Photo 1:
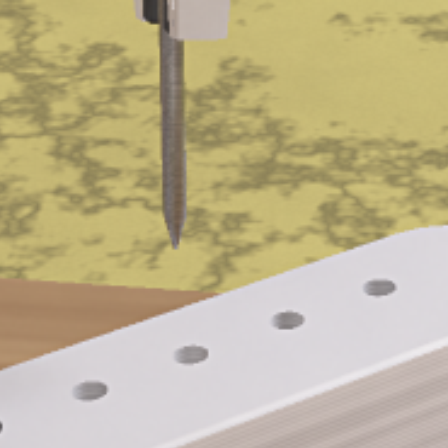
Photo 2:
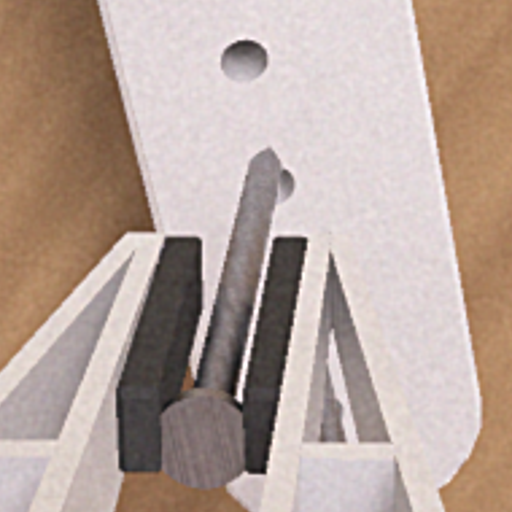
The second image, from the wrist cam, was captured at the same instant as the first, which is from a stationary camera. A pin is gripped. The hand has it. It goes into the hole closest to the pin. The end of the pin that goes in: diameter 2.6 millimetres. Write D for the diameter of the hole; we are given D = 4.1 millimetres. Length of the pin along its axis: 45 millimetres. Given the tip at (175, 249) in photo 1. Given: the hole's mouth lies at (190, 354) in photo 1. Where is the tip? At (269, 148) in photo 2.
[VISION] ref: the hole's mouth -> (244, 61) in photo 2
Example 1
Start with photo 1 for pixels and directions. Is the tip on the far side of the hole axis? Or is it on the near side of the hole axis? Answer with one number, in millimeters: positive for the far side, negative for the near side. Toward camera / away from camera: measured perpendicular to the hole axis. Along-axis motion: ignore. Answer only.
-0.5
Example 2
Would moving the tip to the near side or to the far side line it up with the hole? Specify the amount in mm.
0.5 mm to the far side
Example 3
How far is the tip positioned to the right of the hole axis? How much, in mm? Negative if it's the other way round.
-0.2
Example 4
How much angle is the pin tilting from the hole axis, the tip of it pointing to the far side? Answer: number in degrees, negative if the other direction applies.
-14
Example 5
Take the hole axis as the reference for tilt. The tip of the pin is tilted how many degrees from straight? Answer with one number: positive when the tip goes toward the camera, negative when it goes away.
+14°
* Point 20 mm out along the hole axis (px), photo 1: (171, 200)
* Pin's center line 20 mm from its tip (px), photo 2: (245, 256)
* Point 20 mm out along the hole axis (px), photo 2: (274, 185)
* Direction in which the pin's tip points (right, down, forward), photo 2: [0.02, -0.25, 0.97]
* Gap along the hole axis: 14.1 mm
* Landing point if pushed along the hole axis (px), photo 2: (249, 64)
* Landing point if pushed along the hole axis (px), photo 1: (189, 357)
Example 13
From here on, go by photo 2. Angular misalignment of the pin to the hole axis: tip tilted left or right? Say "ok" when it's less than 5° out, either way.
Right
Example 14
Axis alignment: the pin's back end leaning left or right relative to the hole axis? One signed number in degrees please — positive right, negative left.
-10
